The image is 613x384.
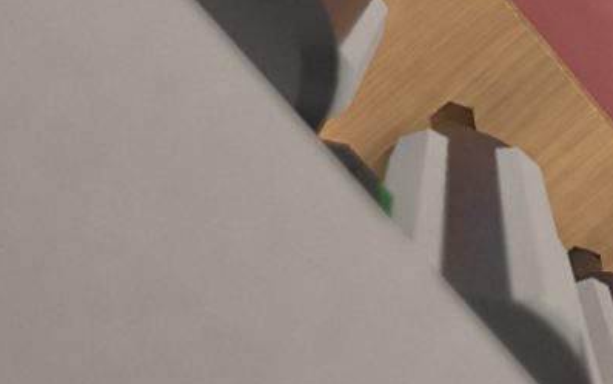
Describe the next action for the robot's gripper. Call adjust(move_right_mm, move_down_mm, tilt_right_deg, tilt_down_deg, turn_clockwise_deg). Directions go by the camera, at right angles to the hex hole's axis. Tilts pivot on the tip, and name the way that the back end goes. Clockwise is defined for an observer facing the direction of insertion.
adjust(-0.2, 0.1, 0, 0, 0)

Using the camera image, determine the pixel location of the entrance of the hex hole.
[453, 125]

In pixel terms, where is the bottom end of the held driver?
[453, 144]

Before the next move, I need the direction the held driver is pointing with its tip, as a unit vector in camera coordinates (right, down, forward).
[0.00, -0.23, 0.97]

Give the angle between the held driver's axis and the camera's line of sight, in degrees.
12°

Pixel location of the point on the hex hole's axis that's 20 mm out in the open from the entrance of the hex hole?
[452, 149]

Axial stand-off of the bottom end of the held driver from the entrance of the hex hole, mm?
Hard to tell when looking along the axis: roughly 6 to 30 mm. A side view would settle it.

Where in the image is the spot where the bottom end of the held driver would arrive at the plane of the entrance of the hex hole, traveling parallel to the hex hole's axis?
[454, 124]

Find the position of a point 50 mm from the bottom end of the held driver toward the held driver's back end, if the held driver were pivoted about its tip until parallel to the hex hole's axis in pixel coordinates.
[451, 225]
